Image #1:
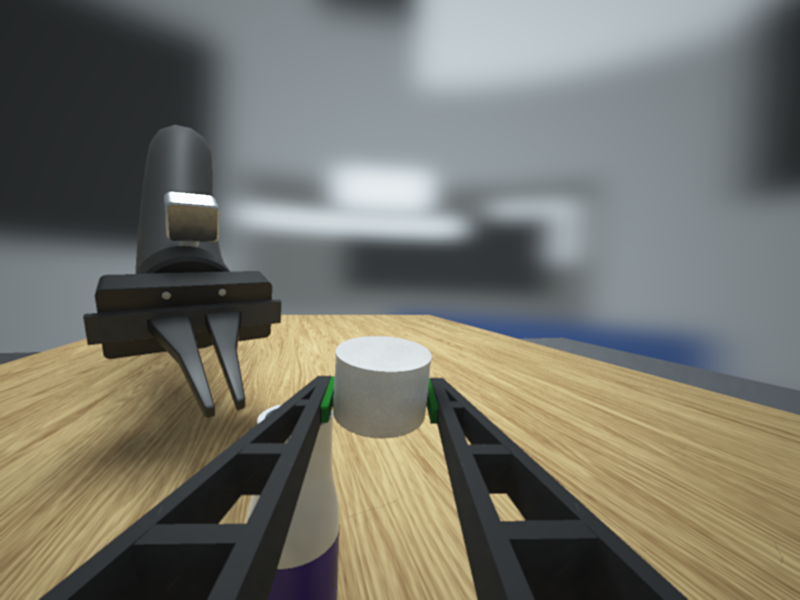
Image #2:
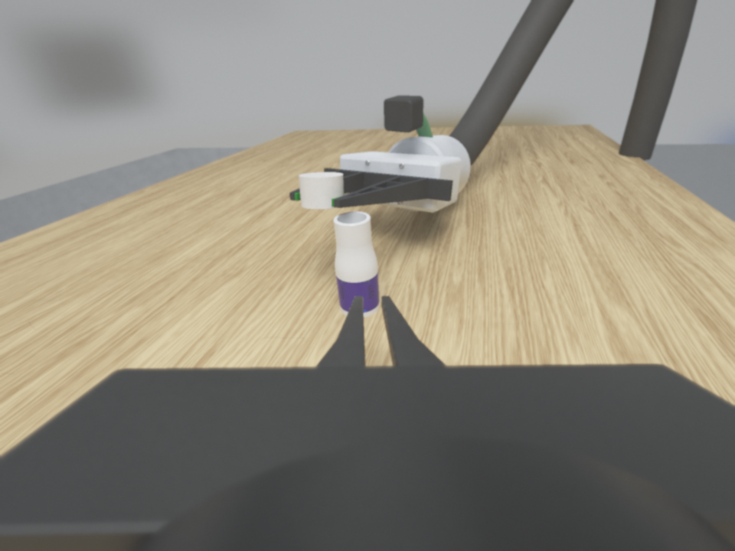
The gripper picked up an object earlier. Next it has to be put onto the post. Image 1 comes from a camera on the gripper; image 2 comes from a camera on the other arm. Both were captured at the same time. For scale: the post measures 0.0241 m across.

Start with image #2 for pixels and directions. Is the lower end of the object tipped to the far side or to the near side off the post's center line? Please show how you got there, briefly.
If it were straight, the object would be seen about 71° from end-on
It's seen about 79° from end-on
Its top leans 79 - 71 = 8° to the far side, so its lower end points to the near side
Answer: near side
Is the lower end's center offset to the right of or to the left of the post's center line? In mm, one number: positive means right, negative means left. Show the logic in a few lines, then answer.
Lower end at [322, 205], post at [351, 217]
Gap along the axis ≈ 3.3 mm
Pushed straight on, it lands at [323, 209]
Its miss has a component of 27.2 px left
Scale that way ≈ 1.47 px/mm
Offset = 27.2 / 1.47 = 18.5 mm
Answer: -18.5
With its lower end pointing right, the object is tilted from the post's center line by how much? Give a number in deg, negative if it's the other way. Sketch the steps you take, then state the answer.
Lower end at [322, 205]
20 mm back along its center line: [321, 175]
If it were straight, that would be at [319, 176]
The difference has a component of 1.9 px right
At about 1.49 px/mm, that's 1.9 / 1.49 = 1.3 mm
Its top leans asin(1.3 / 20) = 4° that way, so its lower end points left
Answer: -4
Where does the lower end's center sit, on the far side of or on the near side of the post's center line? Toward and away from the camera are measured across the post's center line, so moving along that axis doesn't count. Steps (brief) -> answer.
Image #2: lower end at [322, 205], post at [351, 217]
Image #1: lower end at [379, 411], post at [296, 414]
Let g be the gap along the axis, d the offset away from image #2's camera, and s the offset to the right in image #2
s ≈ -18.5 mm
In image #2 it looks 10.5 mm out along the axis: 0.93 g + 0.36 d + 0.02 s = 10.5
In image #1 it looks -1.1 mm out along the axis: 0.93 g - 0.33 d - 0.15 s = -1.1
Solving: g = 3.4 mm, d = 21.4 mm
Answer: far side
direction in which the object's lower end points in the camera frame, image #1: [-0.09, 0.98, 0.19]
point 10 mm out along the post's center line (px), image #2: [350, 203]
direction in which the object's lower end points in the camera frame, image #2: [0.02, 0.93, 0.38]
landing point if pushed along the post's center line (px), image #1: [379, 421]
